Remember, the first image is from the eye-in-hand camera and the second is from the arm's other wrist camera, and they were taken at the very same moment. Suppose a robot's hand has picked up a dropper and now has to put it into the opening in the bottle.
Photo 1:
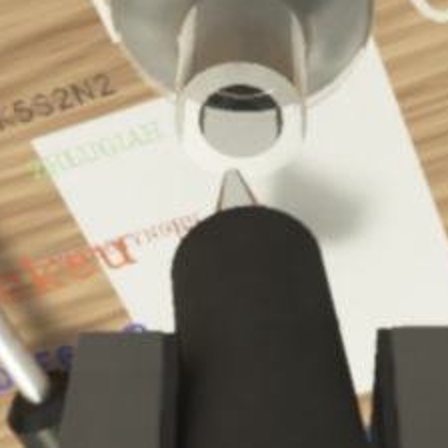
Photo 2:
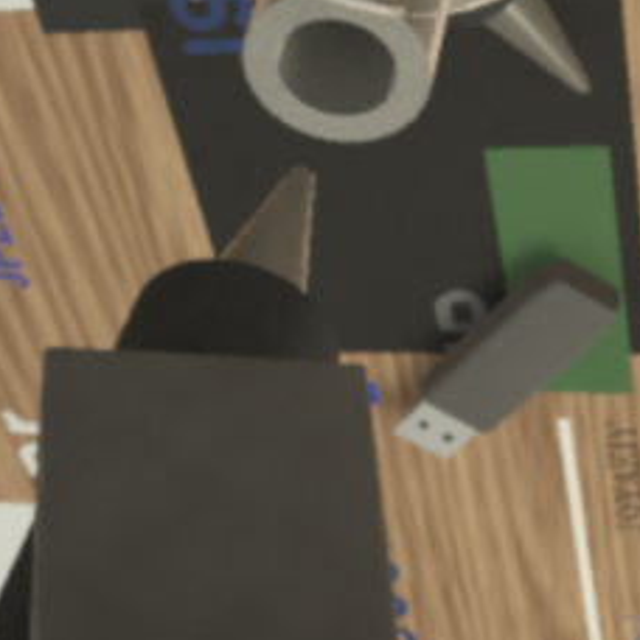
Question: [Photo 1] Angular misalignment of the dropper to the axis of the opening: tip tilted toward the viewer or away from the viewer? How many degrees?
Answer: Away, 4°
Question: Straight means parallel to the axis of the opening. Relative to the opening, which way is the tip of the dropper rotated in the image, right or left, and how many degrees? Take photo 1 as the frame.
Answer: Left, 5 degrees
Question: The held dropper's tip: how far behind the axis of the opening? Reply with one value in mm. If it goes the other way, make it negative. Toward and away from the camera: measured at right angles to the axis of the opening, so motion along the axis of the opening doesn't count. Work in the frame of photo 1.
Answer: -0.4
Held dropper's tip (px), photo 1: (232, 174)
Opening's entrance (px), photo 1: (240, 122)
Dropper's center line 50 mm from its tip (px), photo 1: (272, 424)
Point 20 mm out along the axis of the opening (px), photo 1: (239, 205)
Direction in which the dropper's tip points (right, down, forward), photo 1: [-0.18, -0.55, 0.81]
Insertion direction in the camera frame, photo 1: [-0.09, -0.61, 0.79]
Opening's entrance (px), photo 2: (336, 68)
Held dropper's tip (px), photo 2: (302, 175)
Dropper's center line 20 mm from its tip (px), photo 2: (244, 321)
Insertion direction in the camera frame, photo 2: [0.16, -0.74, 0.65]
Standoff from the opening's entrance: 13.7 mm
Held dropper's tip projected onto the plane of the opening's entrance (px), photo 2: (330, 74)
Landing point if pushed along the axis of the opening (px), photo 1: (233, 119)
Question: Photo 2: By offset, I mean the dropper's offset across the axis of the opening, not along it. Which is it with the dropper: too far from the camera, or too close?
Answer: Too far from the camera, 1.0 mm.
